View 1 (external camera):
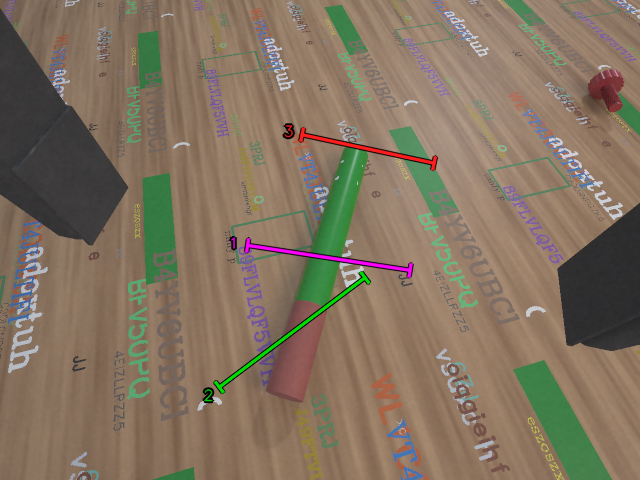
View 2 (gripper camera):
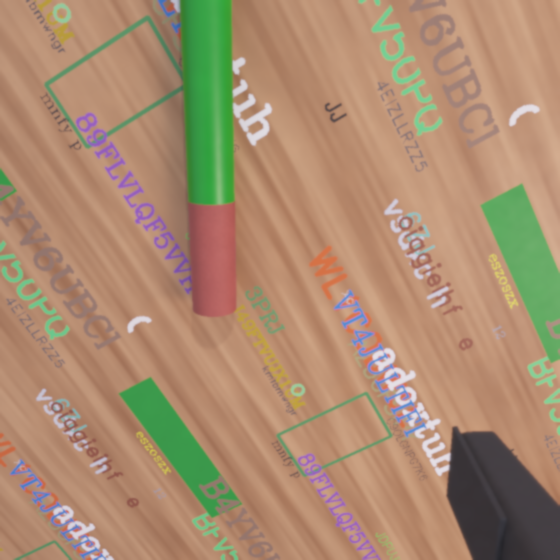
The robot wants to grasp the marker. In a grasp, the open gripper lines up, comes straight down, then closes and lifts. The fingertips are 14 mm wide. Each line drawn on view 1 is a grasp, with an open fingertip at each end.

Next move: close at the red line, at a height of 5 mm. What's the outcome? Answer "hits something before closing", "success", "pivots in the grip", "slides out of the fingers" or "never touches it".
never touches it
